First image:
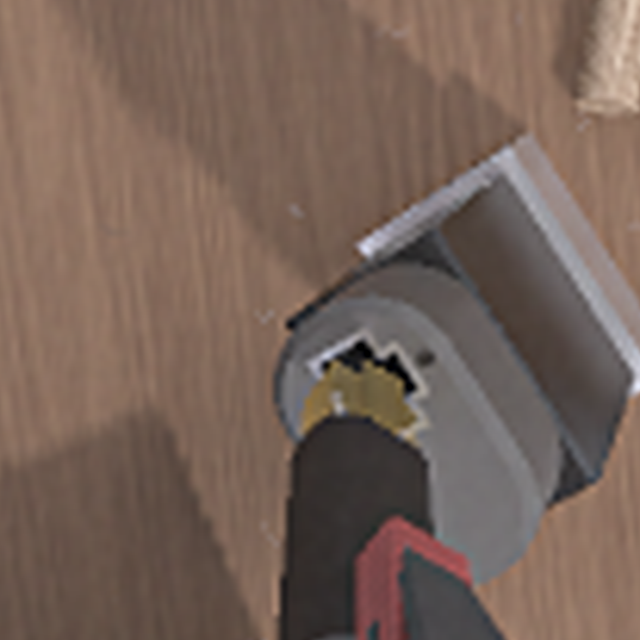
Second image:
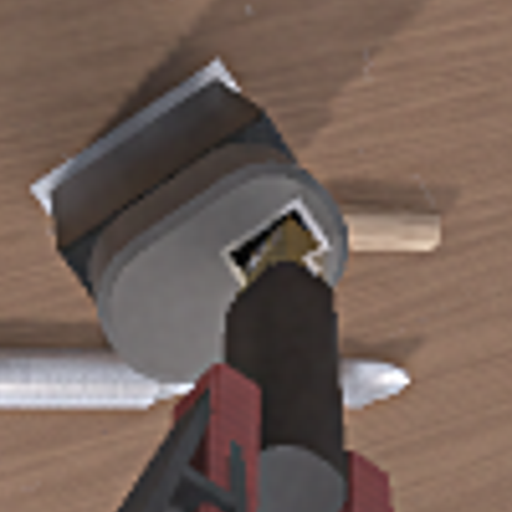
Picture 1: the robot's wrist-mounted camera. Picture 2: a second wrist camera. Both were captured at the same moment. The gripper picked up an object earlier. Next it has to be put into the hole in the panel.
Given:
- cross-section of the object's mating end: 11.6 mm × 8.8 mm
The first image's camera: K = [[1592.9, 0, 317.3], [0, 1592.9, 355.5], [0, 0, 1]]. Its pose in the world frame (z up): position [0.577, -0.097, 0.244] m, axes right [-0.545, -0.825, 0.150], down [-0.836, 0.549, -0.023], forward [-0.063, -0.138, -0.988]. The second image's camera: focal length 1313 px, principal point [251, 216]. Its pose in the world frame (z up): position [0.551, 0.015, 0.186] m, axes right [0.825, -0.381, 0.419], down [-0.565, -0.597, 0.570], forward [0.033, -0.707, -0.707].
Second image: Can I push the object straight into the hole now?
Not yet. Tilt the object's tail end 11° to the right and 14° toward the top of the picture, pivoting on its tip. Roll it 20° clockwise, as seen from its tail end. Then push it straight in.
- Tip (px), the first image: [359, 404]
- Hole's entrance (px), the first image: [368, 393]
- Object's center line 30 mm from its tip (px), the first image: [359, 540]
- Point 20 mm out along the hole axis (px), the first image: [323, 442]
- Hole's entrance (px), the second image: [275, 249]
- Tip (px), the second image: [280, 257]
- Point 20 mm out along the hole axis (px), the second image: [304, 283]
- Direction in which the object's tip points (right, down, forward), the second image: [0.02, -0.44, 0.90]
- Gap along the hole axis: 4.5 mm
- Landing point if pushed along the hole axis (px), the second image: [274, 249]
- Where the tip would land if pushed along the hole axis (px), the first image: [369, 393]

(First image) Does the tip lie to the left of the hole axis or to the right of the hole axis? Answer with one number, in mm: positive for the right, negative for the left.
0.1
